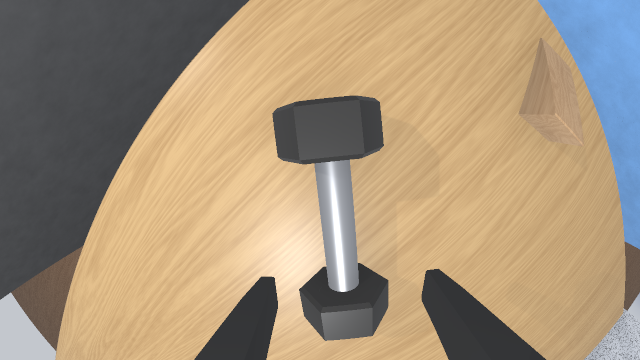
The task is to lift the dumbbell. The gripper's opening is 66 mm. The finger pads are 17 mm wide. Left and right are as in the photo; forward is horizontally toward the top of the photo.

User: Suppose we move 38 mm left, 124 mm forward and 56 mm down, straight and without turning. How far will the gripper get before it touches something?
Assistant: All the way

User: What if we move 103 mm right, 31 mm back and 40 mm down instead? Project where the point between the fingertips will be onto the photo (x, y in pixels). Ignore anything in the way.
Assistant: [486, 279]

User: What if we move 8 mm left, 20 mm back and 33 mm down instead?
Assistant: [331, 285]

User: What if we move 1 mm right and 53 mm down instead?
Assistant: [346, 239]
